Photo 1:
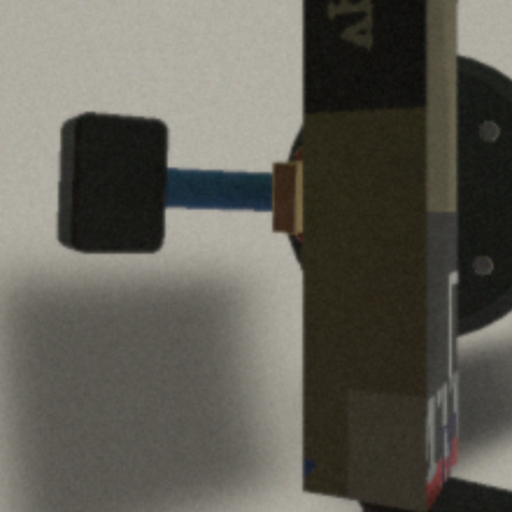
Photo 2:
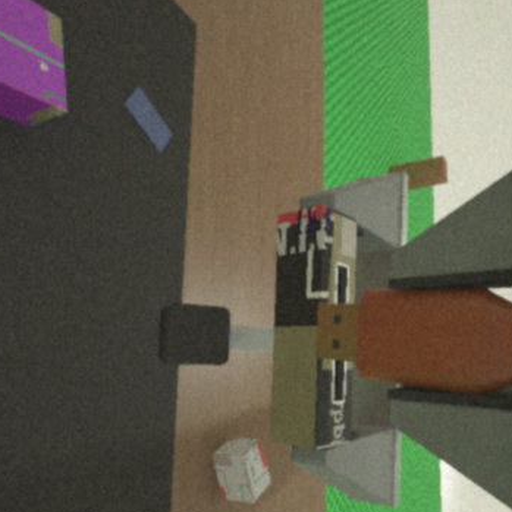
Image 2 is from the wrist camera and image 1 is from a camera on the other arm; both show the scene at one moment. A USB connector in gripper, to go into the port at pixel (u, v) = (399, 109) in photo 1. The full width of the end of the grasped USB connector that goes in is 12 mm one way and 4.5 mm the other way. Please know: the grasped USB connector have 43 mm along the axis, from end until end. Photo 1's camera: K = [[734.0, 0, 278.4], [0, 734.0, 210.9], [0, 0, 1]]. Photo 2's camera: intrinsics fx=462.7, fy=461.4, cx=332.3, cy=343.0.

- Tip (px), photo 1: [283, 197]
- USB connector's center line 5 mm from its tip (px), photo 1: [295, 196]
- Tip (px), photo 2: [322, 330]
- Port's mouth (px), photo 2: [339, 379]
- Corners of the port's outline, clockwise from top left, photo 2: [334, 356], [344, 357], [343, 400], [333, 401]
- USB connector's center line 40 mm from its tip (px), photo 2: [505, 344]
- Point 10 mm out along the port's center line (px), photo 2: [369, 381]
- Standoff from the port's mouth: 12.3 mm
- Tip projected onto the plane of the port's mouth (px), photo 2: [282, 330]
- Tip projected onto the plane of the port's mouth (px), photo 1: [251, 196]

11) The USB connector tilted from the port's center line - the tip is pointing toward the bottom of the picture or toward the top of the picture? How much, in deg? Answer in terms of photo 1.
Down, 4 degrees

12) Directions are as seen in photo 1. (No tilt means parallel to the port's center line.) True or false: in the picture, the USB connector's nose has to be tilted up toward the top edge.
True

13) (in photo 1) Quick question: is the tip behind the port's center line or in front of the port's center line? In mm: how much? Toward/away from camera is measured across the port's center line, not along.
Behind, 20.0 mm

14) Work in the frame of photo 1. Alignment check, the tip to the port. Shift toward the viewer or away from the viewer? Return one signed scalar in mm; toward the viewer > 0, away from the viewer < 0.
20.0

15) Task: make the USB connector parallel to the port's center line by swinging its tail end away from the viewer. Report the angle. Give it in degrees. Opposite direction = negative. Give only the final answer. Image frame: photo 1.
-1
